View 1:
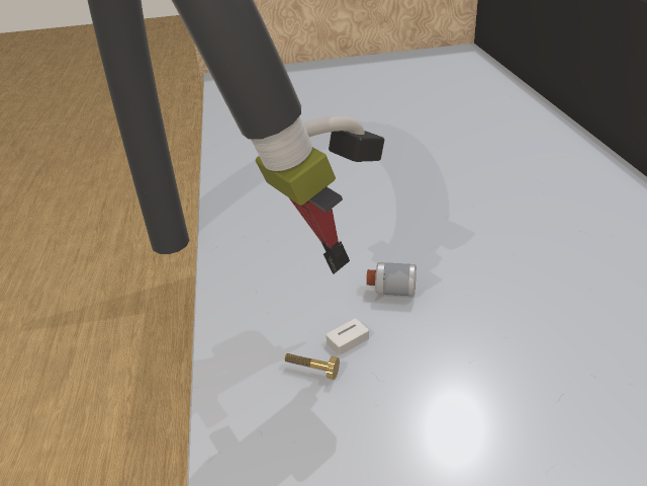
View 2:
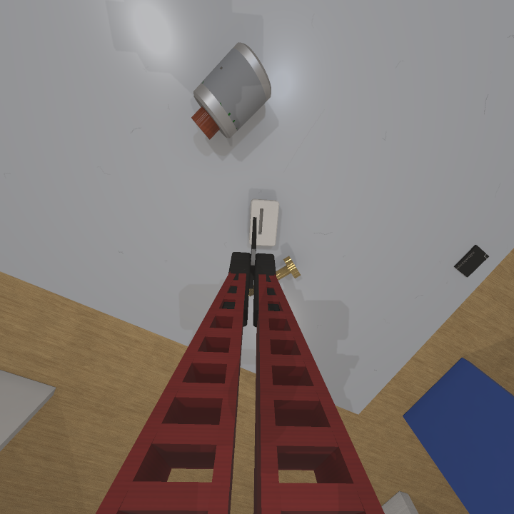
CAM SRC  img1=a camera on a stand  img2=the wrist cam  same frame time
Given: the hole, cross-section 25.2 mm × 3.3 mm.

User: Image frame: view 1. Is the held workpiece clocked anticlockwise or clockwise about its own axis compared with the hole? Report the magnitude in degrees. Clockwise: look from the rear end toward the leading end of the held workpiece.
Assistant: 0°

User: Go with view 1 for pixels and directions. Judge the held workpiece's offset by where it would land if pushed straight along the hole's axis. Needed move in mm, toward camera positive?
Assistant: 9.9 mm

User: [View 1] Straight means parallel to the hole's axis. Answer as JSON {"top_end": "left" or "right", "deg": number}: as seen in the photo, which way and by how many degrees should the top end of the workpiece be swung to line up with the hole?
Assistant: {"top_end": "right", "deg": 16}

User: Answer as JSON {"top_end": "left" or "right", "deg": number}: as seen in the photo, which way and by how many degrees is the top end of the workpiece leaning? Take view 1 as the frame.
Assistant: {"top_end": "left", "deg": 16}

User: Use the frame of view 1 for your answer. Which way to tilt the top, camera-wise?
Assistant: Away from the camera.

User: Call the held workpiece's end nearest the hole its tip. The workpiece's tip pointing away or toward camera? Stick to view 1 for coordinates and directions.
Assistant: away

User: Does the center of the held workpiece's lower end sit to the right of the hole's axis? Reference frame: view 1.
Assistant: No
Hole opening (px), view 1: [347, 329]
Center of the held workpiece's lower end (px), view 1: [341, 267]
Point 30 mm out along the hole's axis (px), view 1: [346, 310]
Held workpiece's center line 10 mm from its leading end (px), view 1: [338, 261]
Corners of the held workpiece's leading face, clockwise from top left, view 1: [332, 273], [348, 260], [350, 260], [333, 274]
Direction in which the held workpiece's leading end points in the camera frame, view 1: [0.33, 0.68, 0.66]
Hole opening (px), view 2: [260, 221]
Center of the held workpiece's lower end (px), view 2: [253, 235]
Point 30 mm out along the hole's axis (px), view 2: [263, 226]
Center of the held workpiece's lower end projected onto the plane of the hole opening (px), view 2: [251, 217]
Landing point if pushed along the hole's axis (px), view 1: [344, 323]

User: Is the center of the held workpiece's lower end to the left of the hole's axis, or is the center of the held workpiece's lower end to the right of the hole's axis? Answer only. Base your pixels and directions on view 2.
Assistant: Left

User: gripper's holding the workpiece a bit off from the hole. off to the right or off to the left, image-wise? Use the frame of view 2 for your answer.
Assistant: to the left
